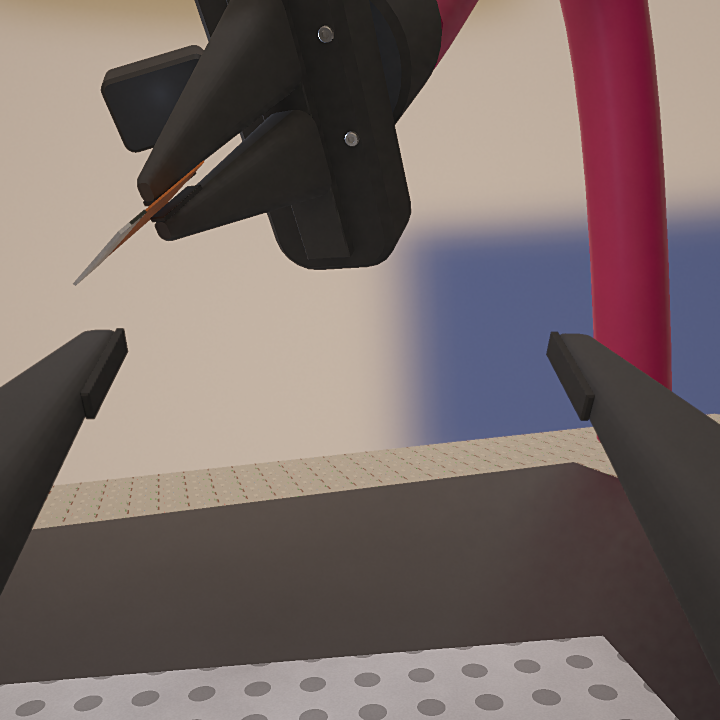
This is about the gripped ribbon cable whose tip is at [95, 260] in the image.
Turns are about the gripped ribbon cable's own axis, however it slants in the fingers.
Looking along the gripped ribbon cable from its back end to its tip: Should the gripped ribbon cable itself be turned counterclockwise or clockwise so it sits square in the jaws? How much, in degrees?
counterclockwise, 31°
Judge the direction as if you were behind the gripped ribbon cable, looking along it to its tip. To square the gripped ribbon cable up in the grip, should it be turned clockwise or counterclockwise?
counterclockwise
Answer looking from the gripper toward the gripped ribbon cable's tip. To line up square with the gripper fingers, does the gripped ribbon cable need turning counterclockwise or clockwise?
counterclockwise
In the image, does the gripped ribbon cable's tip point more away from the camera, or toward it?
toward
